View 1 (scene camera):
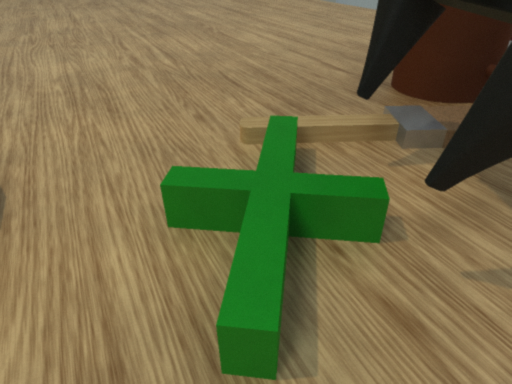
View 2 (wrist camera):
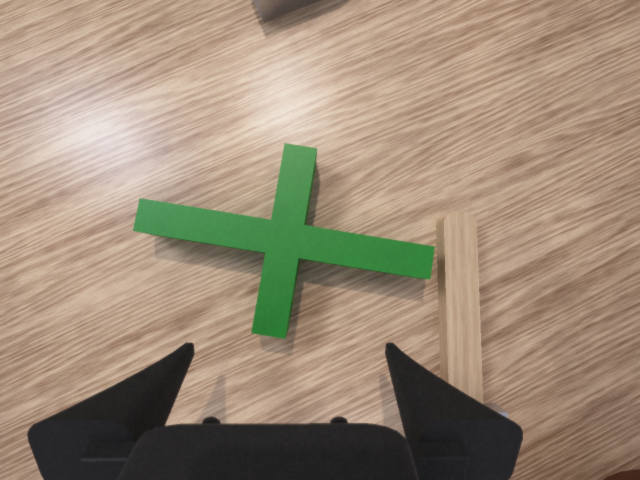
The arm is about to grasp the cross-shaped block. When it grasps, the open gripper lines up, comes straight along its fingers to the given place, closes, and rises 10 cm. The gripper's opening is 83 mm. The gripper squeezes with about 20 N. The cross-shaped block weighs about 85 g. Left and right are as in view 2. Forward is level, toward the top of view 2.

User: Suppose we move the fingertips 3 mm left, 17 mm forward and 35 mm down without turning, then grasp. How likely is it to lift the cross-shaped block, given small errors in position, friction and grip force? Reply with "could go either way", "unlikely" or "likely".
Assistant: likely

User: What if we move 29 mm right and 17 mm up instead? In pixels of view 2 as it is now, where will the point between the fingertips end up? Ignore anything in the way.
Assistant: (362, 357)

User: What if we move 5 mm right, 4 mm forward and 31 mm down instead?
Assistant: (304, 327)

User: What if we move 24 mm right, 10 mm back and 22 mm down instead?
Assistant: (340, 358)
